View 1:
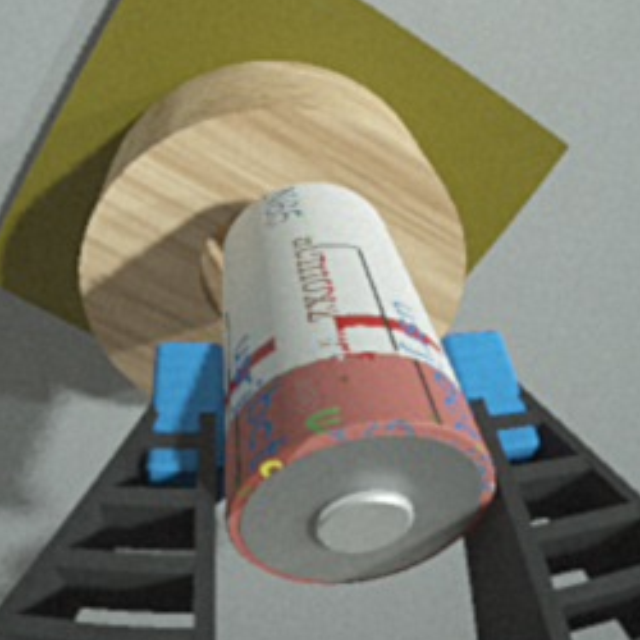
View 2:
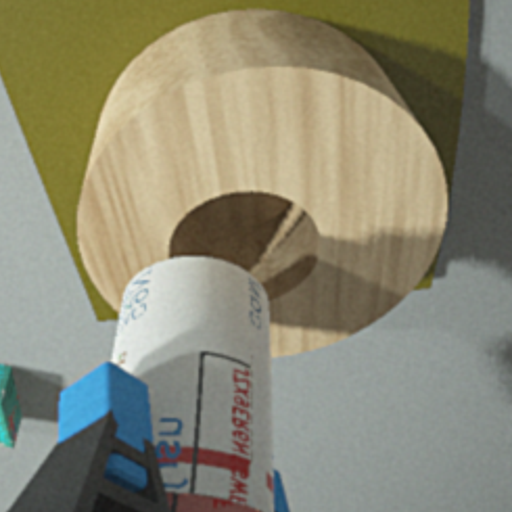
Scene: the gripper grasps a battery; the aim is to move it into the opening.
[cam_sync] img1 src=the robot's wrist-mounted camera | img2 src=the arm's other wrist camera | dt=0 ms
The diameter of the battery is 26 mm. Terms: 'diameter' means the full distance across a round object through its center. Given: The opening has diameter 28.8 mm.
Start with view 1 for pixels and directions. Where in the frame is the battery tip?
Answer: (306, 257)

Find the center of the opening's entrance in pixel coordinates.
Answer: (281, 273)

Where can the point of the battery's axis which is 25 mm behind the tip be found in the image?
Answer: (329, 358)

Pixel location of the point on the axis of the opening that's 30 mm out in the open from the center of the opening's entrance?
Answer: (295, 392)

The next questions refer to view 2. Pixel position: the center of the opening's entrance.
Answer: (245, 253)

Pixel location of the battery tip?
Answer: (195, 307)

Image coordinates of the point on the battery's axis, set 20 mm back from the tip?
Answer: (188, 404)

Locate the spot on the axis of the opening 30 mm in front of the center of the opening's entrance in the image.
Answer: (255, 391)

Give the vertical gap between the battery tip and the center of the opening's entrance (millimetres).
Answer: 9.9

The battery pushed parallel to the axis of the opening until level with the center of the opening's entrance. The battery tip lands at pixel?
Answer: (195, 268)

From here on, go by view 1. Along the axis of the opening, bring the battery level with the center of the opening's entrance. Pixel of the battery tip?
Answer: (300, 226)

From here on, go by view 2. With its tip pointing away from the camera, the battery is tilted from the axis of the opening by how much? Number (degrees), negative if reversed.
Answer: 0

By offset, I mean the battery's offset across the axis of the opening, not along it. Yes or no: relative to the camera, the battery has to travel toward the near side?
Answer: Yes

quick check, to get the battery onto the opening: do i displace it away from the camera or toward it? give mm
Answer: toward the camera, 3.3 mm

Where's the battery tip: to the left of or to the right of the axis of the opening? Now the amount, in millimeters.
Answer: 9.4 mm left

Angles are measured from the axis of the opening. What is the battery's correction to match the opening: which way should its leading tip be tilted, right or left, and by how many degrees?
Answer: Left, 2 degrees

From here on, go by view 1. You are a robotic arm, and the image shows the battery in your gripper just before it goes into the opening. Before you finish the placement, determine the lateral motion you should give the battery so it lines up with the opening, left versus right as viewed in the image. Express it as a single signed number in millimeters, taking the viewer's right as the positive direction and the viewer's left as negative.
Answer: -4.4 mm
